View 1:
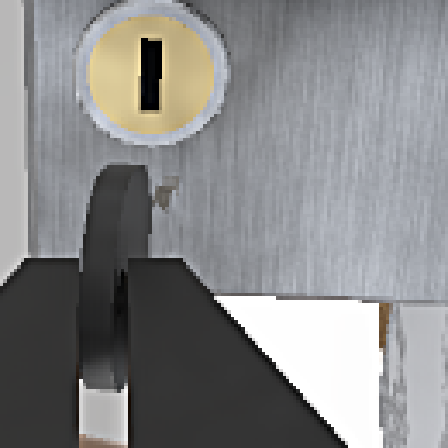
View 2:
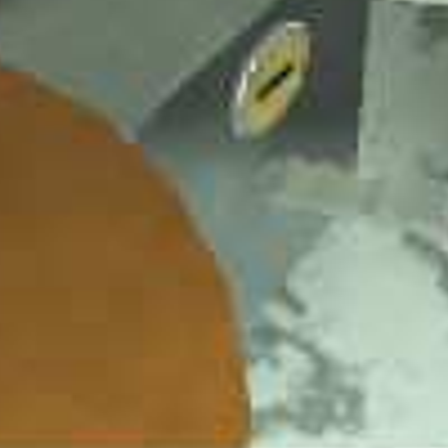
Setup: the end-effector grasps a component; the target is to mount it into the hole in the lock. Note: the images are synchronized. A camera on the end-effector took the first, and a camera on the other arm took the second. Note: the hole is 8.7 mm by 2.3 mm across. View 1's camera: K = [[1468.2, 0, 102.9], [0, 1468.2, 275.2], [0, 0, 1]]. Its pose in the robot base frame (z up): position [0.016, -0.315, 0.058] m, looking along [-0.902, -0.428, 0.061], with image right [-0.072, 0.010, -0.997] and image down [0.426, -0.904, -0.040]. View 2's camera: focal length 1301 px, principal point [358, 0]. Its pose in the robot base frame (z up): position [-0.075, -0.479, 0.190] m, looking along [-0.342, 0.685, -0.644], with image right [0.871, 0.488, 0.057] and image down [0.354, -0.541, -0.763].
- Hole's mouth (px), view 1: [150, 75]
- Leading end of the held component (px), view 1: [174, 203]
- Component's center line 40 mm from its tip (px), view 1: [109, 285]
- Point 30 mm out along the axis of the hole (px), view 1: [136, 187]
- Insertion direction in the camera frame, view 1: [0.07, -0.47, 0.88]
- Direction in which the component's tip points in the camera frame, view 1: [0.19, -0.22, 0.96]
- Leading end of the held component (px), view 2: [264, 173]
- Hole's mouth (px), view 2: [275, 81]
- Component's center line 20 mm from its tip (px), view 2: [409, 200]
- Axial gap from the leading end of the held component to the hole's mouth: 7.1 mm
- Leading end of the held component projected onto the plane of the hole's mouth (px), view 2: [222, 150]
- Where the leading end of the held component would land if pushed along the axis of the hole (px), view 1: [176, 177]

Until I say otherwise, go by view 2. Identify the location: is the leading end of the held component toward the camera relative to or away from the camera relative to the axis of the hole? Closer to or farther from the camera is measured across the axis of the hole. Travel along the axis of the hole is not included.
Toward

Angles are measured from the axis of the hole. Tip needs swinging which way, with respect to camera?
Away from the camera.

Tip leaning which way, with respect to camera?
Toward the camera.

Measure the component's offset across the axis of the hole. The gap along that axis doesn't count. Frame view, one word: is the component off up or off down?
down

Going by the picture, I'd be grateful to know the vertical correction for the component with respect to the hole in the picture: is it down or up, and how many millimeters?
Up, 11.7 mm

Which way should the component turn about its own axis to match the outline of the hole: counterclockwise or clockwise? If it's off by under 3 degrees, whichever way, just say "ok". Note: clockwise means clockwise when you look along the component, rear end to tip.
ok

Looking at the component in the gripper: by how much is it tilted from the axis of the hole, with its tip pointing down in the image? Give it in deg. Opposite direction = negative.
16

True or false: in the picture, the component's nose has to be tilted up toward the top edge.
True
